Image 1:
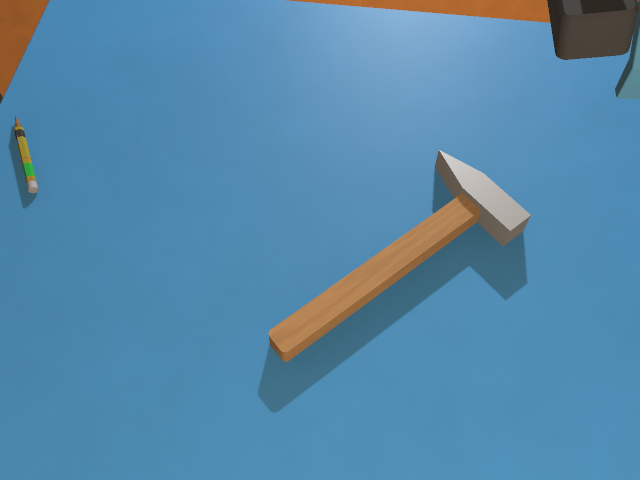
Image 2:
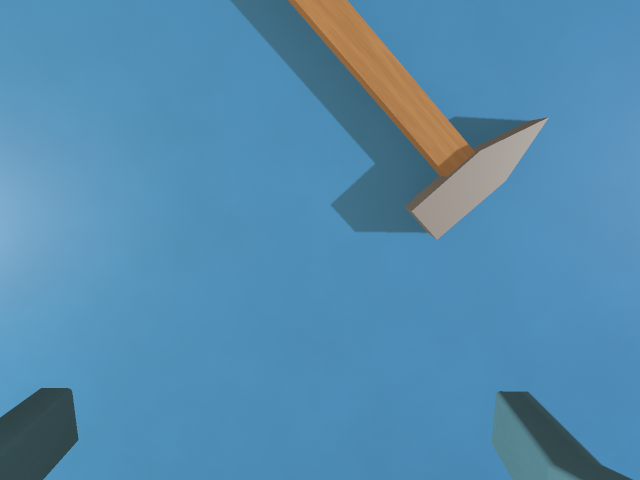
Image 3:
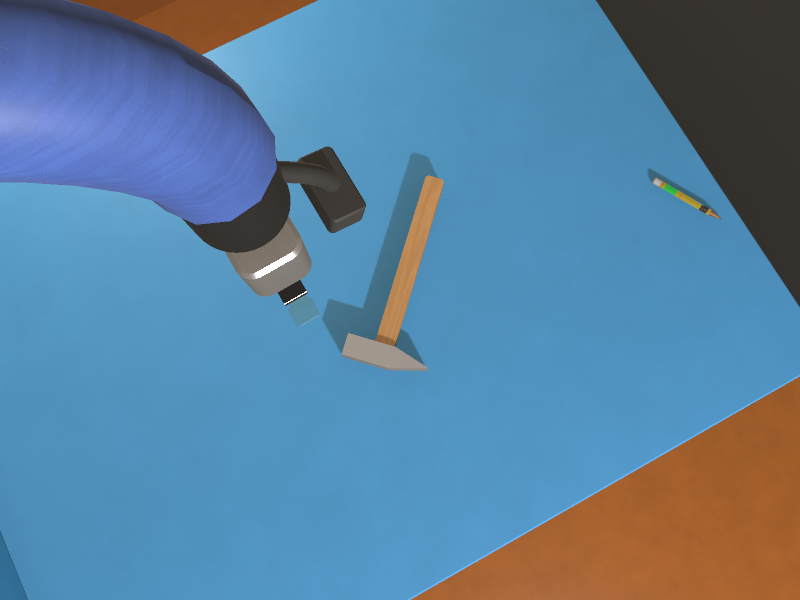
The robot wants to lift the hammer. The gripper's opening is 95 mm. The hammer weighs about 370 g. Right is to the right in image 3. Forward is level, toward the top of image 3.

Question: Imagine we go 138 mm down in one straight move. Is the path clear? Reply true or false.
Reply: true
